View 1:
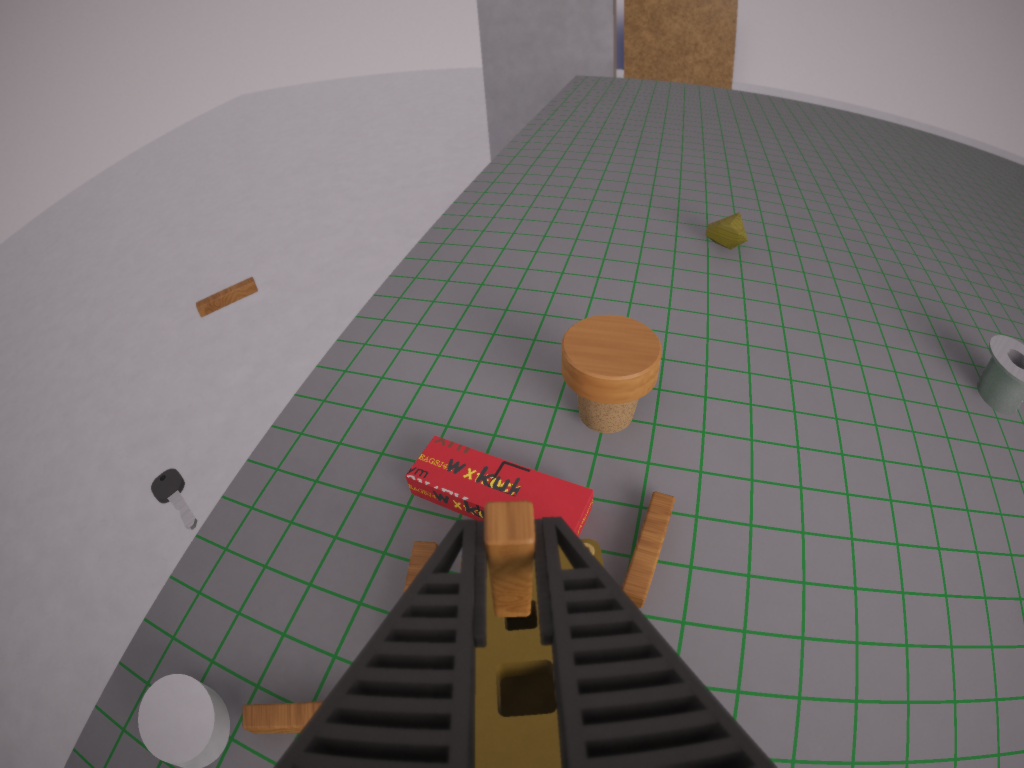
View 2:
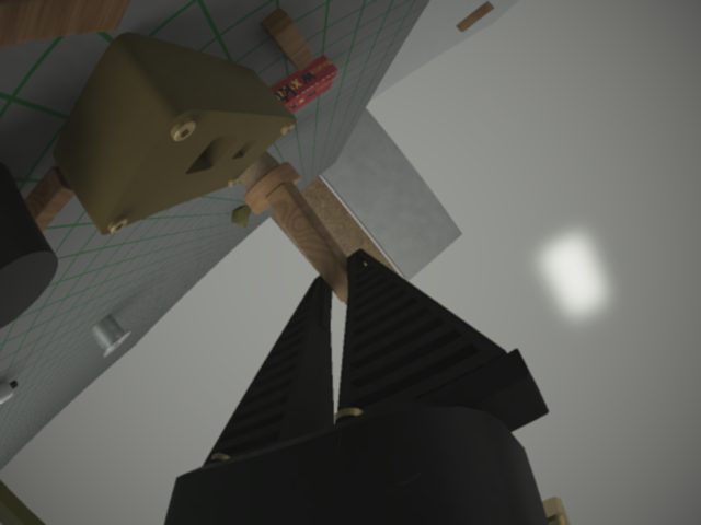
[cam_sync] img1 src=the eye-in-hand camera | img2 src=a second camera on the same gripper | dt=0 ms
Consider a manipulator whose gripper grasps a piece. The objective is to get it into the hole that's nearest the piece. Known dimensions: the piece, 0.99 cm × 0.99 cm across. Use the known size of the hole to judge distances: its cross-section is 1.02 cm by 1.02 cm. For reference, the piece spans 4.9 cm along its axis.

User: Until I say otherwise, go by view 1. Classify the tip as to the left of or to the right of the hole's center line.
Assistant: Left
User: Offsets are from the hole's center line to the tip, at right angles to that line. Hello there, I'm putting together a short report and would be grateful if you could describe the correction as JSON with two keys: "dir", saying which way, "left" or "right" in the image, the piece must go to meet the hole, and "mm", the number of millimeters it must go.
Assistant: {"dir": "right", "mm": 1.9}
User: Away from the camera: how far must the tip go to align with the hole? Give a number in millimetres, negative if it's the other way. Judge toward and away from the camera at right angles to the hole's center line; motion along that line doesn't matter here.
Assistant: 4.0
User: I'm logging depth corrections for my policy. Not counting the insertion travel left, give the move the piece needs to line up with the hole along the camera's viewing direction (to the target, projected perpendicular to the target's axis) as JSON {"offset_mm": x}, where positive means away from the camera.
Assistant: {"offset_mm": 4.0}
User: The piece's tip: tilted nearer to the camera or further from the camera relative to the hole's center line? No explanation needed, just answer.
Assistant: Further
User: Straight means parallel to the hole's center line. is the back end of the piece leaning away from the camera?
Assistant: no
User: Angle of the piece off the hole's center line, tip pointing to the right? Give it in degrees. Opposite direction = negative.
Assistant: -2
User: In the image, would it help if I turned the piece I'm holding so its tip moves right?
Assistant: Yes
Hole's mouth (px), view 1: [520, 614]
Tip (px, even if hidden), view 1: [512, 600]
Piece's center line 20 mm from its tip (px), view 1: [511, 574]
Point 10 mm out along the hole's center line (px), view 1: [518, 602]
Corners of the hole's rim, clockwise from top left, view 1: [503, 601], [535, 598], [537, 627], [505, 630]
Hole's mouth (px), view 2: [245, 149]
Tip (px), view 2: [277, 188]
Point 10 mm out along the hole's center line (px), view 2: [261, 168]
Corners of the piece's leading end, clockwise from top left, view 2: [265, 196], [282, 182], [290, 180], [274, 194]
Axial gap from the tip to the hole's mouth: 21.1 mm
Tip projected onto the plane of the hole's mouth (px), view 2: [243, 147]
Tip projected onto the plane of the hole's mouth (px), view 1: [516, 626]
